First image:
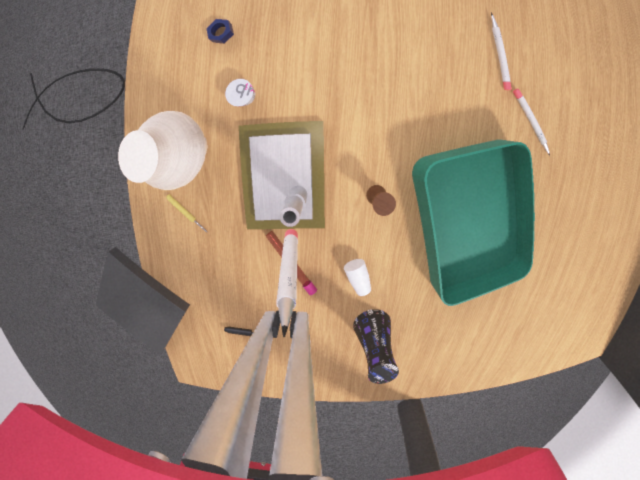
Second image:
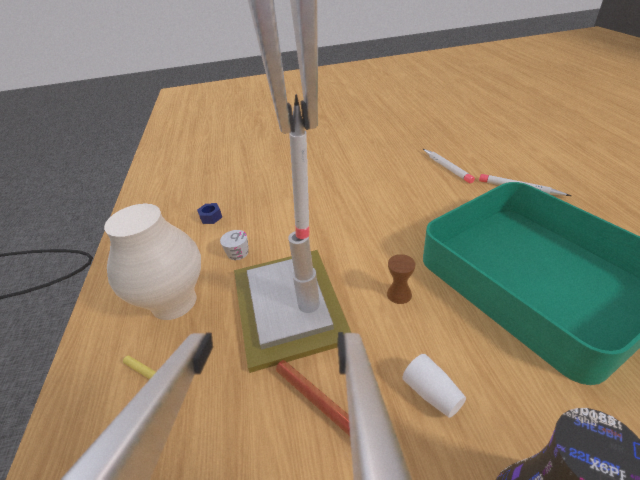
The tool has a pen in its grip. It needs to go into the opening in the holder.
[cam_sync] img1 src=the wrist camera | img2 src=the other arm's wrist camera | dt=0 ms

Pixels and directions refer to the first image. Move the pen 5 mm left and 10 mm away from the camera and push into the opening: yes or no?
No. That move goes the wrong way. Swing the pen's tail end 5 deg left and 3 deg towards the camera, pivoting on its leading end. Shift the pen 5 mm left and 10 mm towards the camera. Then slide it straight in.
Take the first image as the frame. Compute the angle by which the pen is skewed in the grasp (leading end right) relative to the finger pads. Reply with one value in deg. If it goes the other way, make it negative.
-3
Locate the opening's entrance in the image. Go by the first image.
[289, 217]
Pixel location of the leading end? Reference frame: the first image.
[291, 234]
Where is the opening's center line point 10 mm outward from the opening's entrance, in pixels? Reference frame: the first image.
[288, 221]
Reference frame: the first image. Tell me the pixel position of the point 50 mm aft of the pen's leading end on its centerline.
[288, 270]
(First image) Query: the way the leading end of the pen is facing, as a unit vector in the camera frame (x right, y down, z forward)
[-0.05, -0.45, 0.89]
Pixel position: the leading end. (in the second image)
[302, 235]
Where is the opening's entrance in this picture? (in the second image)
[298, 237]
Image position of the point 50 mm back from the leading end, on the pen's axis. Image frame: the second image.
[300, 177]
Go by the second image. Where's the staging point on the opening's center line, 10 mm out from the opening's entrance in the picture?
[296, 226]
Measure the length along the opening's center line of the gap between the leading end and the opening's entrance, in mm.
10 mm
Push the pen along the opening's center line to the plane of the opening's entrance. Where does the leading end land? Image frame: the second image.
[304, 245]
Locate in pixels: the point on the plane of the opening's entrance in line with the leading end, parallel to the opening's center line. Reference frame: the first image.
[292, 230]
